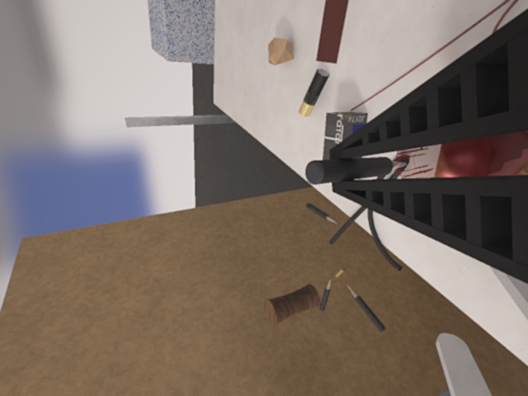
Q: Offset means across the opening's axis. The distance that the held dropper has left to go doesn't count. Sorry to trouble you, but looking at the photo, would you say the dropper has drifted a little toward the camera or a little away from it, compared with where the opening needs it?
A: toward

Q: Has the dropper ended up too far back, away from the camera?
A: No

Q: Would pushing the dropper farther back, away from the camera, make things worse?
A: No

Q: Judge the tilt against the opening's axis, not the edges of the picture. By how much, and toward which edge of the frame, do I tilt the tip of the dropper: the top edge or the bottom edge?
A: 3.0° toward the top edge

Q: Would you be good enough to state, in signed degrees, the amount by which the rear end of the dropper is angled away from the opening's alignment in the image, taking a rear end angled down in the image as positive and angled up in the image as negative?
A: -3.0°

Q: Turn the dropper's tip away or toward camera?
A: toward
